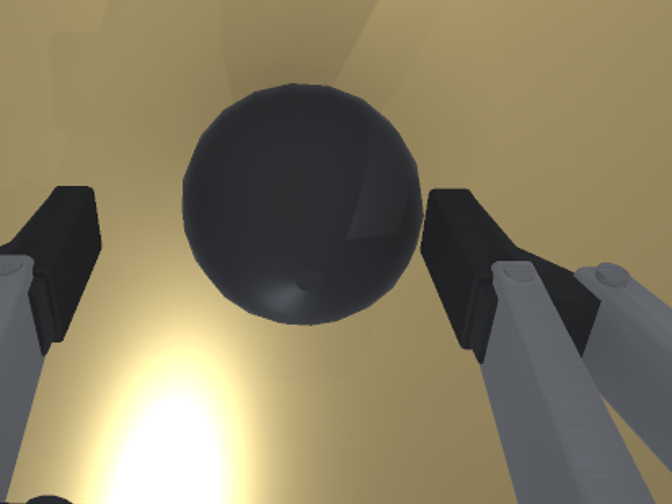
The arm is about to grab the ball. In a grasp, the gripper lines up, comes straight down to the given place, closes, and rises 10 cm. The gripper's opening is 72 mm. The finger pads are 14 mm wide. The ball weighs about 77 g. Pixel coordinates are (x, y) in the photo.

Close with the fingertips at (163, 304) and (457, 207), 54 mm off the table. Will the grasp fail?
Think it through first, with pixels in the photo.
Way in: clear.
The fingers overlap it by 8 mm from their tips.
They meet a corner or a slope.
That's too steep for friction to hold.
Answer: Yes
